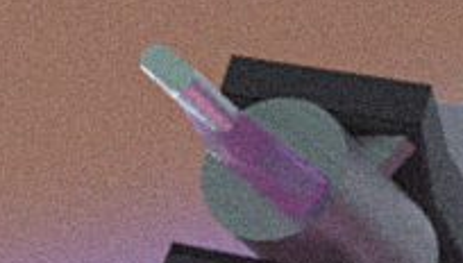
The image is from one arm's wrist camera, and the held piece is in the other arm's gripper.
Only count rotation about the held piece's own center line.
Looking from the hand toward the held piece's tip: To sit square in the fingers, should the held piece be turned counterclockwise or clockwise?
Clockwise
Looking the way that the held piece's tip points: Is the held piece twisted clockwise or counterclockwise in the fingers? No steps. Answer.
Counterclockwise
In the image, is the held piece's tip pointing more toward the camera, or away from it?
Toward
